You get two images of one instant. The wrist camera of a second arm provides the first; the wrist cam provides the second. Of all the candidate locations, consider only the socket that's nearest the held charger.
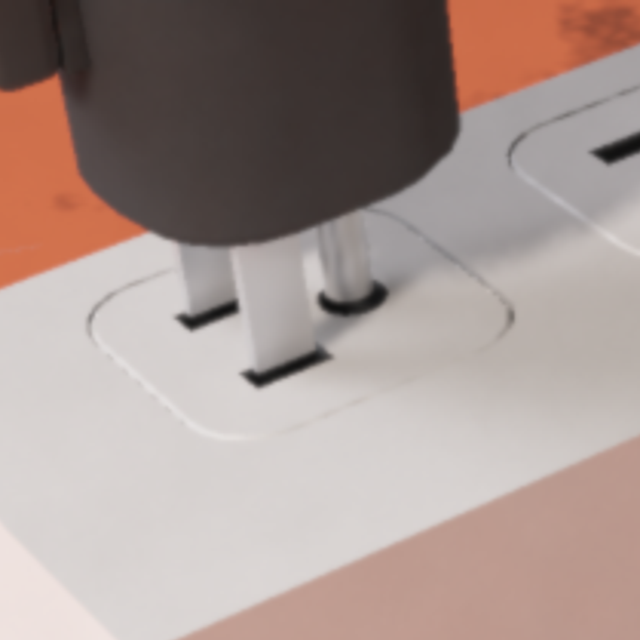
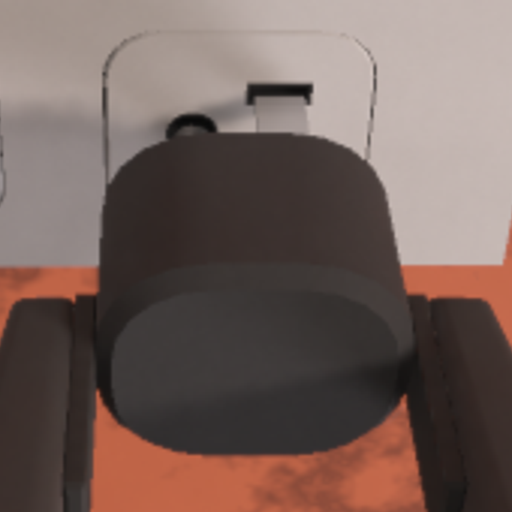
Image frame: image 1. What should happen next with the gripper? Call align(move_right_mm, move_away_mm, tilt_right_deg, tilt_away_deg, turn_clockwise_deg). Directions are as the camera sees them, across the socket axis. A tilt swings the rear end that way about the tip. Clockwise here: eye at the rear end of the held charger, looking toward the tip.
align(0.2, -0.5, 0, 0, 0)
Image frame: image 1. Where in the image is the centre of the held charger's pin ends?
(296, 314)
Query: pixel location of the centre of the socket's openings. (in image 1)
(299, 318)
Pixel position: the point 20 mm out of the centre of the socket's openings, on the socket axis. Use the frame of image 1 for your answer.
(268, 120)
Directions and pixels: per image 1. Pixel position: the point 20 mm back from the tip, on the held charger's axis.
(265, 116)
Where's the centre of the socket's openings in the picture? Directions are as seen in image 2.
(237, 133)
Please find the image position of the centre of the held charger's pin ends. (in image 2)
(237, 137)
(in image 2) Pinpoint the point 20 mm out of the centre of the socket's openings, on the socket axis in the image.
(245, 238)
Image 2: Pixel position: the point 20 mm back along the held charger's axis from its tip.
(244, 243)
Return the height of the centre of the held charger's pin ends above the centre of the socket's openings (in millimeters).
0.2 mm
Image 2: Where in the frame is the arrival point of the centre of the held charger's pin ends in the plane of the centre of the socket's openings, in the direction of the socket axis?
(237, 137)
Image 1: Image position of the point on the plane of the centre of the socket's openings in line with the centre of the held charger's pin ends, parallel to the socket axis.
(296, 315)
